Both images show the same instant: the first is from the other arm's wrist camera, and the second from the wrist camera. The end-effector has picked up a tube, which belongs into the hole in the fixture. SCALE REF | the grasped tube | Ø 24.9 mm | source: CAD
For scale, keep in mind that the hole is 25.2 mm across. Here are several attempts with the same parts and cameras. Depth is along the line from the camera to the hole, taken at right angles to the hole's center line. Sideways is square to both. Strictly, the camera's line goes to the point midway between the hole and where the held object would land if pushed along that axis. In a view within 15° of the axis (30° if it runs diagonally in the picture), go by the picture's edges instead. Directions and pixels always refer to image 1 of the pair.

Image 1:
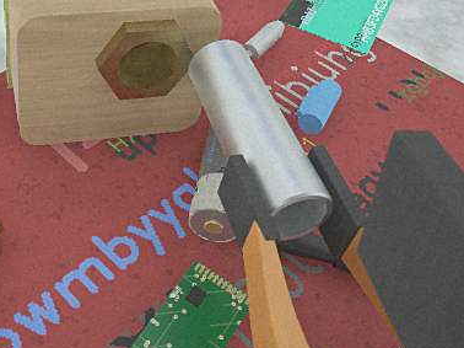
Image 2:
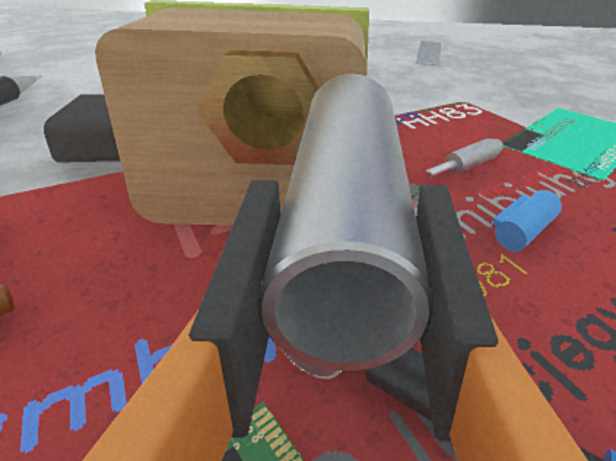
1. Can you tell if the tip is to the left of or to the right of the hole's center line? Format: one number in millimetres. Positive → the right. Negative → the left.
+26
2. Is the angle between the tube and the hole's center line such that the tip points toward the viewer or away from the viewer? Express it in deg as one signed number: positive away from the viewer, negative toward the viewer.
0

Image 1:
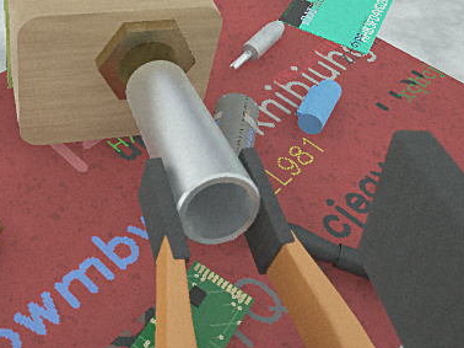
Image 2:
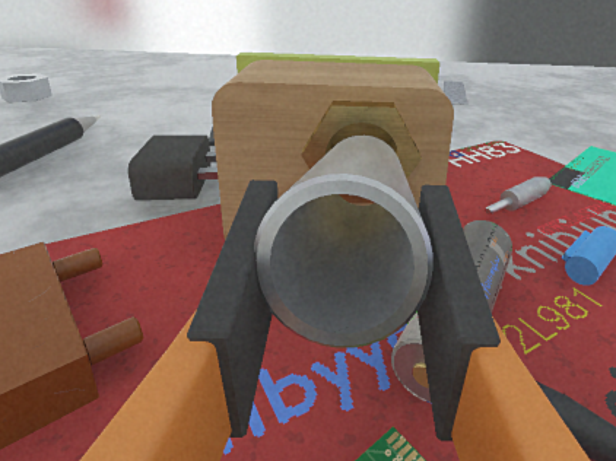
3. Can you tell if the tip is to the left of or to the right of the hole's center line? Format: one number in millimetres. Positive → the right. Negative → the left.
0
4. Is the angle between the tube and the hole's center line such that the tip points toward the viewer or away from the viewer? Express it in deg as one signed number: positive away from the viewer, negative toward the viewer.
+16

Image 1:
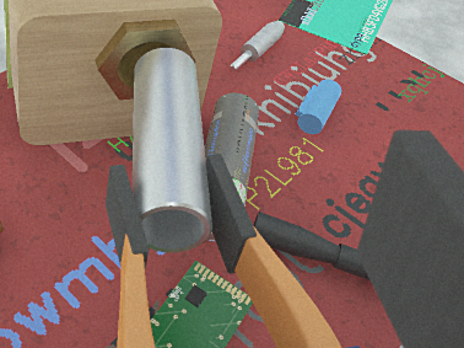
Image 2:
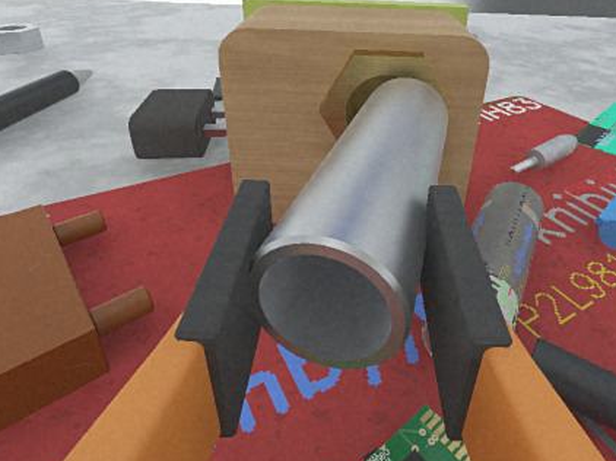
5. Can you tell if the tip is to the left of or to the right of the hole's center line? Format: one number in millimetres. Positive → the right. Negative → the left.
+5
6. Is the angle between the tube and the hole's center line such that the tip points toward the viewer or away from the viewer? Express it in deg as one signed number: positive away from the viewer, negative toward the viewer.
+7

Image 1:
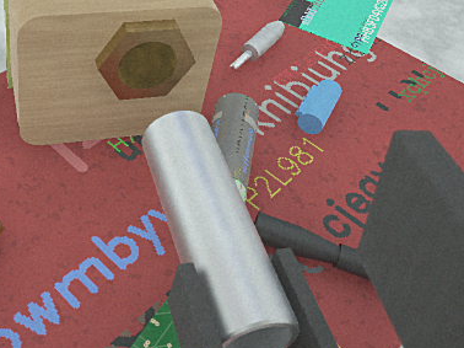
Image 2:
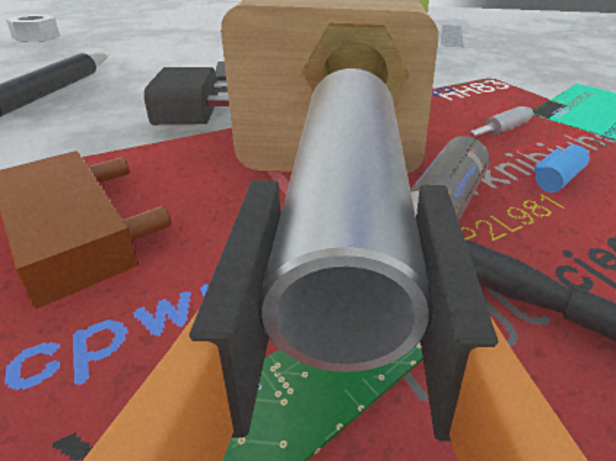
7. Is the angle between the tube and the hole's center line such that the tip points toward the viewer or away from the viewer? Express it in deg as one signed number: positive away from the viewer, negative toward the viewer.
0

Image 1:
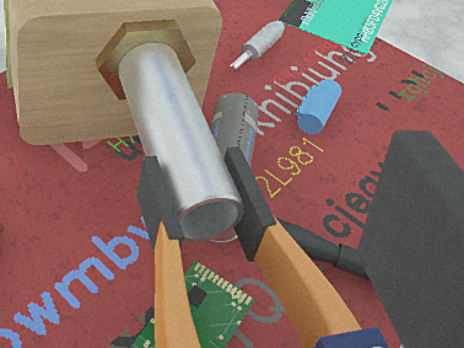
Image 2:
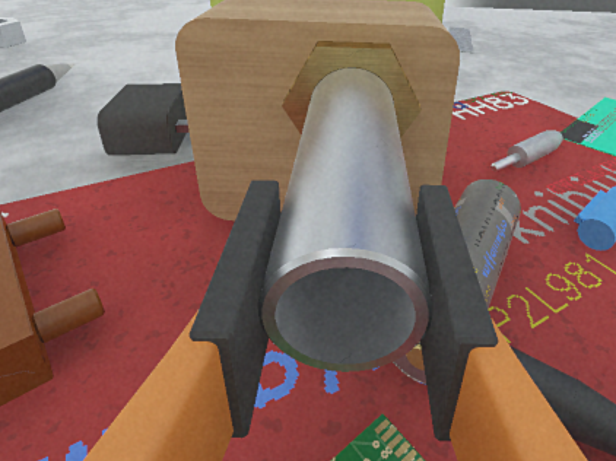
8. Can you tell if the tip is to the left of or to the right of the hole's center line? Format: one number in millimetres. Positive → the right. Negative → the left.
0
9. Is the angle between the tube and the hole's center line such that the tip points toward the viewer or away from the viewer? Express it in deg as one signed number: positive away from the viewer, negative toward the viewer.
0
